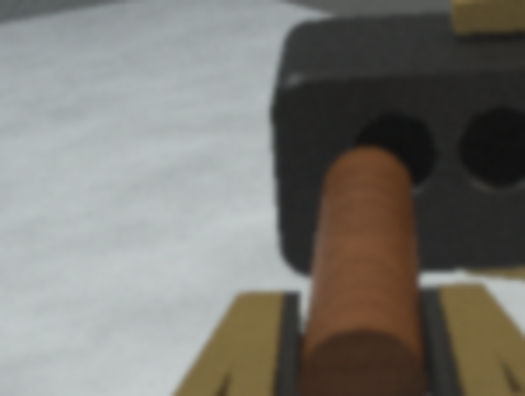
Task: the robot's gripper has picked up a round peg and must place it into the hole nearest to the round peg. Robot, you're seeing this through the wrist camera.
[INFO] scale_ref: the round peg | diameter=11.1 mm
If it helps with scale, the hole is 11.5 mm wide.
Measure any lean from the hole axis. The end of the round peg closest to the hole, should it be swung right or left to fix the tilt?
It should be swung left.

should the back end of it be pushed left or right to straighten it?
right

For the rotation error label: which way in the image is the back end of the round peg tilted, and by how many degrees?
Left, 2°

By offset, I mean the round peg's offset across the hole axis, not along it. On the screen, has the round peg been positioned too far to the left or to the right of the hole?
It has been positioned too far to the left.

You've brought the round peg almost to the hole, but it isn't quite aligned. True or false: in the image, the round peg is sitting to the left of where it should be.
True

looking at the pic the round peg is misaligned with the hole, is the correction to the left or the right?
to the right

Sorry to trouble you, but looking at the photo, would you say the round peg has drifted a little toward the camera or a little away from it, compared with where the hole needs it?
away
